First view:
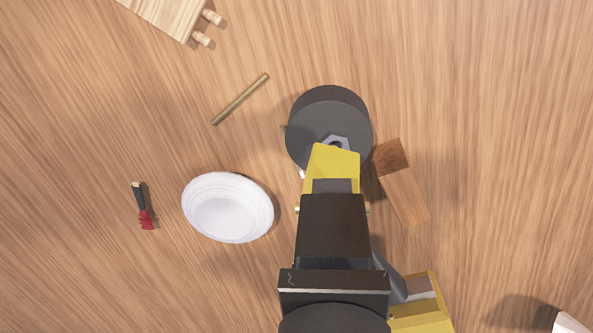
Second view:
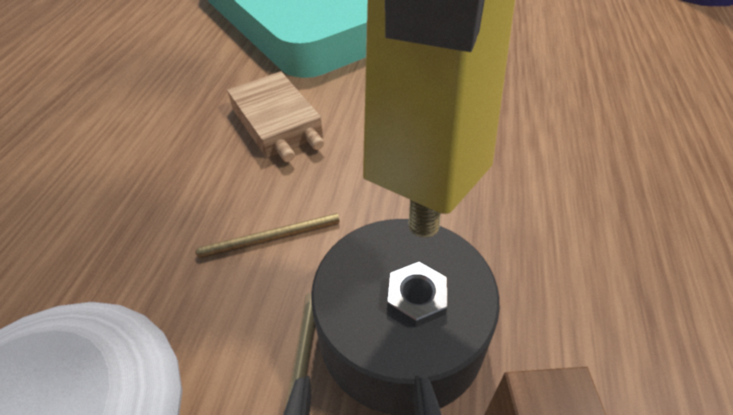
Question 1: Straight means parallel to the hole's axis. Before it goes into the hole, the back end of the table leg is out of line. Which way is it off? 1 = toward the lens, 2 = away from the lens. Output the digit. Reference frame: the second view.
2
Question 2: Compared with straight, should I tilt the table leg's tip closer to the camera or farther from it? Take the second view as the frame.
Farther from the camera.
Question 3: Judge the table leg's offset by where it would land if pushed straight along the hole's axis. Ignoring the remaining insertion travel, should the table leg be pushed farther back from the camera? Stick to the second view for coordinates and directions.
No.
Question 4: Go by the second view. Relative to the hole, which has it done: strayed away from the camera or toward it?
away
